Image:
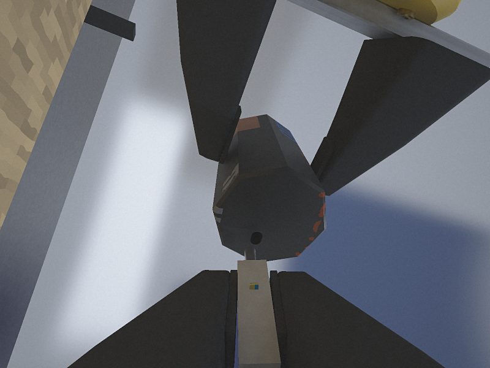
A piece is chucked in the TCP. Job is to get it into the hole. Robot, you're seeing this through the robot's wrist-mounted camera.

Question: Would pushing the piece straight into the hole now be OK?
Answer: Not yet. Roll the piece 12 deg clockwise, as seen from its rear end. Shift the piece 2 mm to the right and 2 mm toward the viewer. Then push it straight in.
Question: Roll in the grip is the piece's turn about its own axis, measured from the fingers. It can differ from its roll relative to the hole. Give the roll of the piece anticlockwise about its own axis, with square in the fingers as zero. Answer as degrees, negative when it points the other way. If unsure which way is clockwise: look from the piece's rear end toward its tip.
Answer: 0
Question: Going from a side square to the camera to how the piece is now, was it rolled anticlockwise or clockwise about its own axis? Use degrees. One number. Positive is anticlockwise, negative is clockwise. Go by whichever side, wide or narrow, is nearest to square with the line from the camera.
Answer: -4
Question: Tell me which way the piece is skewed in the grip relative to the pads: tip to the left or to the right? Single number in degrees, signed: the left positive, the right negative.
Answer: 2
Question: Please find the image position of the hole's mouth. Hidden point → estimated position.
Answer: [256, 238]
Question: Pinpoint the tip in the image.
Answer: [249, 252]
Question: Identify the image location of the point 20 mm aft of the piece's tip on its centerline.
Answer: [253, 310]
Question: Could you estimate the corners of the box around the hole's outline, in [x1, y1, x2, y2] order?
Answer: [250, 231, 262, 244]
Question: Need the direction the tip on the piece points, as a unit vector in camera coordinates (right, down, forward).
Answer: [-0.03, -0.47, 0.88]
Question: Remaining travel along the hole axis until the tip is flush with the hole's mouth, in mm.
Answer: 4 mm
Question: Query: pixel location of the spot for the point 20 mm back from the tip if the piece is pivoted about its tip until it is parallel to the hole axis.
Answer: [253, 310]
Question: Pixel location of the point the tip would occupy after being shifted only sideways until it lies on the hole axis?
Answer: [257, 246]
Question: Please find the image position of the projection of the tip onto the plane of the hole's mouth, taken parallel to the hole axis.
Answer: [249, 244]
